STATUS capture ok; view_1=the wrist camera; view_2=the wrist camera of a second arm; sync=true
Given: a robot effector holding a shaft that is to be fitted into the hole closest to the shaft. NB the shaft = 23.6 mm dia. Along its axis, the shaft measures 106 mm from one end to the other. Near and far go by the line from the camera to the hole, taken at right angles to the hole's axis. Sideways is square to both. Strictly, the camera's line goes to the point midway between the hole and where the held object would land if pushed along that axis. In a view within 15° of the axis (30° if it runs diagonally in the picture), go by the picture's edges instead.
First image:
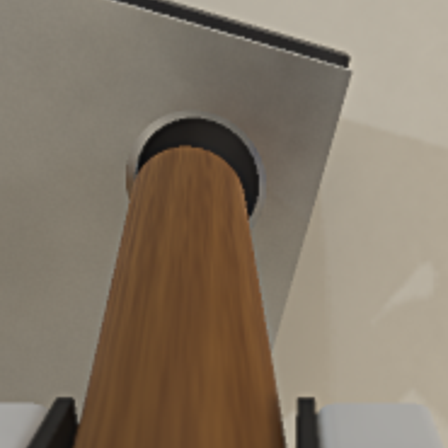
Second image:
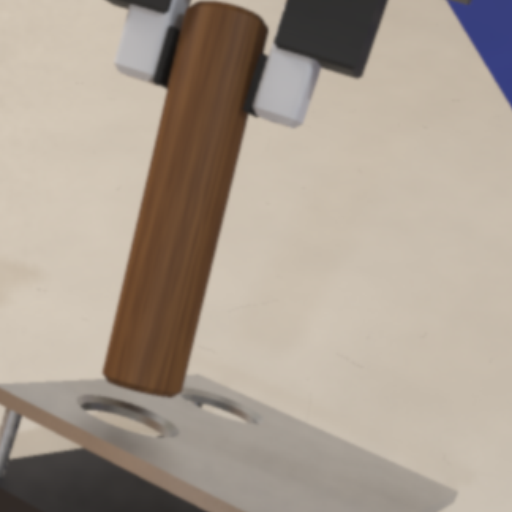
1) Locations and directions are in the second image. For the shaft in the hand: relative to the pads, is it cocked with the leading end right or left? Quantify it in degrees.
right, 6°
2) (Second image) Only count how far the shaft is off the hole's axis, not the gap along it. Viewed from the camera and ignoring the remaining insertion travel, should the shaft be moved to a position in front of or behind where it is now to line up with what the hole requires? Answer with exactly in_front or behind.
in_front
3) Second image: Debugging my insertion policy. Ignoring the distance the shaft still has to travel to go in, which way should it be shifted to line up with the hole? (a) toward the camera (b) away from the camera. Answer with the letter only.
a
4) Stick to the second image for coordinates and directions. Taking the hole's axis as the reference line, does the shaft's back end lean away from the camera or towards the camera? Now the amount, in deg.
away, 7°
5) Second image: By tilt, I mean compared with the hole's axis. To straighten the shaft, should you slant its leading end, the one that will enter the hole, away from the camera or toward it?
away
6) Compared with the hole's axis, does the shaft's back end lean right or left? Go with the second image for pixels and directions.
left
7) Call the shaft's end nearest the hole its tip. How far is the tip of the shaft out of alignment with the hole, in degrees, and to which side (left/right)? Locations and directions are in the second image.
5 degrees, right
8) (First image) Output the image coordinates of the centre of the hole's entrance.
(196, 185)
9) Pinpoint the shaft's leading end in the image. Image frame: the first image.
(188, 201)
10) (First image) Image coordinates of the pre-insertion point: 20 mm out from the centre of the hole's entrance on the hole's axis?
(183, 209)
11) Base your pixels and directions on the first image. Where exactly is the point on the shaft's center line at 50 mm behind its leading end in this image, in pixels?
(186, 313)
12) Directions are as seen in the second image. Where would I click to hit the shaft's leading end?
(140, 388)
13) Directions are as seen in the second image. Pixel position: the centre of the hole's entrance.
(128, 415)
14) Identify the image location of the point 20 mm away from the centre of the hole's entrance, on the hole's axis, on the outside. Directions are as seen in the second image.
(150, 350)
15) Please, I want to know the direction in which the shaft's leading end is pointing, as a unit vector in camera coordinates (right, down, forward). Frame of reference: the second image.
[-0.23, 0.96, 0.13]
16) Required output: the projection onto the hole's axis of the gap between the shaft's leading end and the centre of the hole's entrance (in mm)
8 mm
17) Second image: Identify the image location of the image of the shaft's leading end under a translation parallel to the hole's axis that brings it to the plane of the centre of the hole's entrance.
(131, 415)
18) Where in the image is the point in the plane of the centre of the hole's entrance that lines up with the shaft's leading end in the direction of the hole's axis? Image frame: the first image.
(193, 191)
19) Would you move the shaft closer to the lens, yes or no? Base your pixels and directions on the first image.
Yes
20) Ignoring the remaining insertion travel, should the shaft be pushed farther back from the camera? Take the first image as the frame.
No.
